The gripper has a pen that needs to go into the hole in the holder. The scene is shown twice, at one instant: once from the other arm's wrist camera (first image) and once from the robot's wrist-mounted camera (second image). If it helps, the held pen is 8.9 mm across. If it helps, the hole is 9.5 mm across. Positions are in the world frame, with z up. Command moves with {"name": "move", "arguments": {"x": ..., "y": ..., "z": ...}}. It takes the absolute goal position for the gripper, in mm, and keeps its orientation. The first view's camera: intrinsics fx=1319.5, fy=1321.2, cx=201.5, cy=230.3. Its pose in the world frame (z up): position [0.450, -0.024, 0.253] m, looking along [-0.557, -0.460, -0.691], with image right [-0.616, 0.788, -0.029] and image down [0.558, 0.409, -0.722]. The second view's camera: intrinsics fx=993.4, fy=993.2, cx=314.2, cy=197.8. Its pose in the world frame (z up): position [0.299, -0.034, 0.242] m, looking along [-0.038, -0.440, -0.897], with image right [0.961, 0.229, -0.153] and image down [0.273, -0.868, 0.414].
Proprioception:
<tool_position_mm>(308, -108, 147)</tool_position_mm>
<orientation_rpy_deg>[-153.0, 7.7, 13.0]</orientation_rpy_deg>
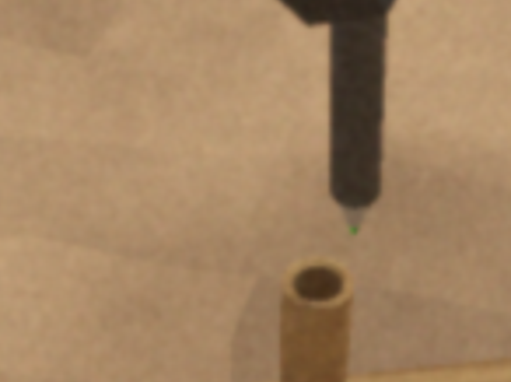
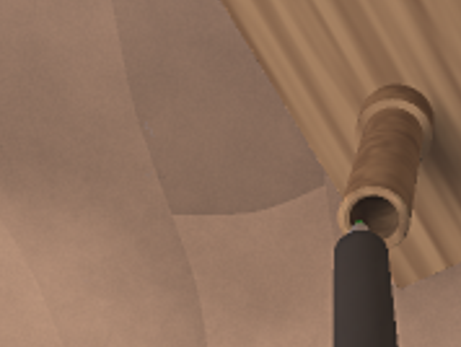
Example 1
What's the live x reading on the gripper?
308
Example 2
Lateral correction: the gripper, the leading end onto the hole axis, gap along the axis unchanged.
{"name": "move", "arguments": {"x": 311, "y": -114, "z": 147}}
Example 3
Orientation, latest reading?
[-153.0, 7.7, 13.0]
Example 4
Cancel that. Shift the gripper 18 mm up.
{"name": "move", "arguments": {"x": 308, "y": -108, "z": 165}}
